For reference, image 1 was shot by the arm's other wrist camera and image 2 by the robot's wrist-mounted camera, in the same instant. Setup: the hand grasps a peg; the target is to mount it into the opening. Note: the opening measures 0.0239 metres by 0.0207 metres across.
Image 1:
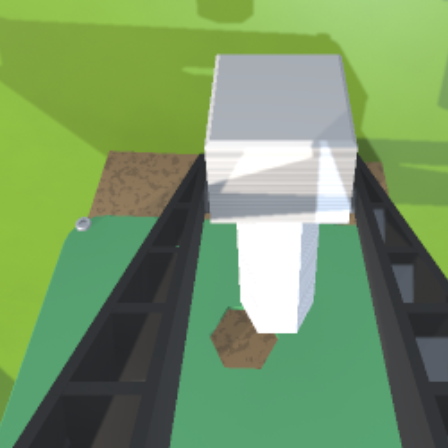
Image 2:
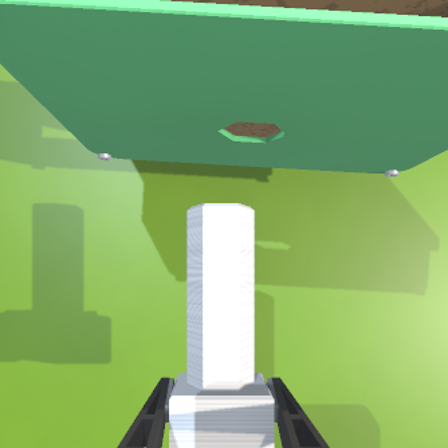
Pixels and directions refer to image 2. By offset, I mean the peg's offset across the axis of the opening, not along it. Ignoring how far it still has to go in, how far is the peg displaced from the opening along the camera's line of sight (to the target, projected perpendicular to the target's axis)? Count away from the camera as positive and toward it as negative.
-4 mm
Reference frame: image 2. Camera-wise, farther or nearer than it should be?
Nearer
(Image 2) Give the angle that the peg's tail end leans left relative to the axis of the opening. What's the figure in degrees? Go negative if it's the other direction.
-3
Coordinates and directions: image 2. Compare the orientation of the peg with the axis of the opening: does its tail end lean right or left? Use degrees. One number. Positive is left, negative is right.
-3
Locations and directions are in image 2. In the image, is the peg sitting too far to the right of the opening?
No
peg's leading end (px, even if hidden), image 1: (276, 303)
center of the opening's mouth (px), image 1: (244, 336)
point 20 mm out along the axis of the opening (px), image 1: (246, 302)
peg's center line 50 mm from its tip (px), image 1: (278, 195)
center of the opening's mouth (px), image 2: (252, 133)
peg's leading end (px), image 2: (220, 206)
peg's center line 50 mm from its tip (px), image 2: (220, 356)
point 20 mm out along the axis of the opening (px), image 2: (249, 191)
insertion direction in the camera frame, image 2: [0.06, -1.00, -0.01]
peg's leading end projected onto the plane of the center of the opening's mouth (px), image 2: (225, 127)
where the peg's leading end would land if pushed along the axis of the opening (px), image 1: (271, 348)
